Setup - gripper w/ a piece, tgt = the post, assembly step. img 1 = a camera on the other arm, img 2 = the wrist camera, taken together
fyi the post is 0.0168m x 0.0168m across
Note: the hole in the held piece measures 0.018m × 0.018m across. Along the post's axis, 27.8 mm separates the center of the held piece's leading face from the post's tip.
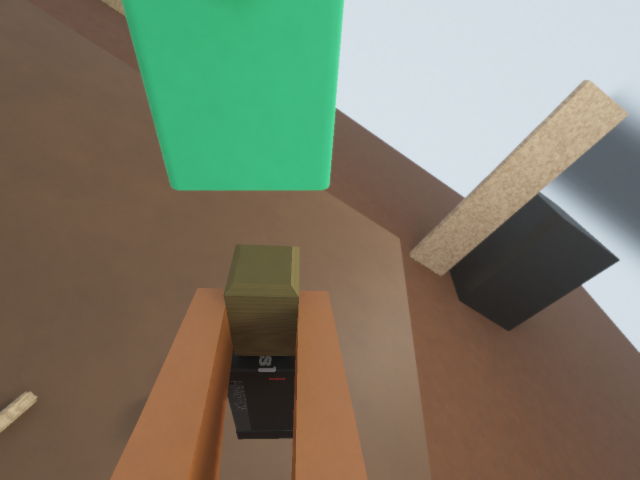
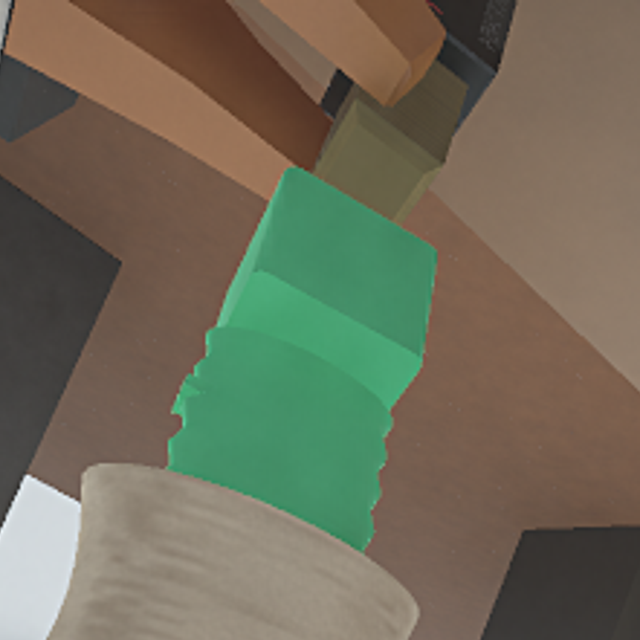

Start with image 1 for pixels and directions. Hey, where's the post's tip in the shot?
[264, 263]
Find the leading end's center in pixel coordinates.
[256, 158]
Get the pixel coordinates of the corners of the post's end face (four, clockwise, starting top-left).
[241, 244], [292, 246], [290, 284], [233, 283]
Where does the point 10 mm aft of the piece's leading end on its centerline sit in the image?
[252, 99]
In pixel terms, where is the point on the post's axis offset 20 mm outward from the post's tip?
[262, 192]
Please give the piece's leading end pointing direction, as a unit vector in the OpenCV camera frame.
[-0.05, 0.79, 0.61]
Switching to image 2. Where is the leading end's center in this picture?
[328, 276]
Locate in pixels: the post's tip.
[369, 182]
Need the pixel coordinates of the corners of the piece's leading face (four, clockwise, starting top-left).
[289, 159], [443, 250], [360, 371], [224, 299]
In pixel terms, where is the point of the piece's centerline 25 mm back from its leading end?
[299, 390]
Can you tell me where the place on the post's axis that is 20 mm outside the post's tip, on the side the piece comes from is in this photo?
[343, 252]
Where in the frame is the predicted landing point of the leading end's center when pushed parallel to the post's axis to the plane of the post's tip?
[367, 175]
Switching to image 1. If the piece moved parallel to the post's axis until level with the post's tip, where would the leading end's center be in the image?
[261, 266]
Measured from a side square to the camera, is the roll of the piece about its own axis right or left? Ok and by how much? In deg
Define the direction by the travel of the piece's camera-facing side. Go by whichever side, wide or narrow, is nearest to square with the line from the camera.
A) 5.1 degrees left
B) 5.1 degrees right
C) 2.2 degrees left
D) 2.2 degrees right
A
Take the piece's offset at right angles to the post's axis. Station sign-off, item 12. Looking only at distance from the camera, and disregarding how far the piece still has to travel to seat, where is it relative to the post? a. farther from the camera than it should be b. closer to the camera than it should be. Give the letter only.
b
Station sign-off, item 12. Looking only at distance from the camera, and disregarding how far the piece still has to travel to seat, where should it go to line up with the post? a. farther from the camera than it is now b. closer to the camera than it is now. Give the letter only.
a
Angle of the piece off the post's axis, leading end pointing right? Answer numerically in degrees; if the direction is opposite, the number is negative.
1.2
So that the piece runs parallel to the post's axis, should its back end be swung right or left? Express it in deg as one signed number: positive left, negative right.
-1.2
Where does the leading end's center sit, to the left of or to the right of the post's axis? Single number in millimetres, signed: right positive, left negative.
-0.8
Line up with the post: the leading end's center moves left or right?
right
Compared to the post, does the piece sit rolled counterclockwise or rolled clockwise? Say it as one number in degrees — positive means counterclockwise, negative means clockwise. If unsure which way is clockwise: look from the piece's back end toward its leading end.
3.3
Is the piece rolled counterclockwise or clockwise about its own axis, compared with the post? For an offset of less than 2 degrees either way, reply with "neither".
counterclockwise
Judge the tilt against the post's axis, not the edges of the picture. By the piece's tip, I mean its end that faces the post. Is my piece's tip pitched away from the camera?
No.
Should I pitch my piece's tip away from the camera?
Yes.
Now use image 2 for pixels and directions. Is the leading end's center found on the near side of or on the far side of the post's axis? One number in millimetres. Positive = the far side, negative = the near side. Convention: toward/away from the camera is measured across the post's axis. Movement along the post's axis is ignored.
-0.8
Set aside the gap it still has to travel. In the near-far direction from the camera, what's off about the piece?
It's too near the camera.
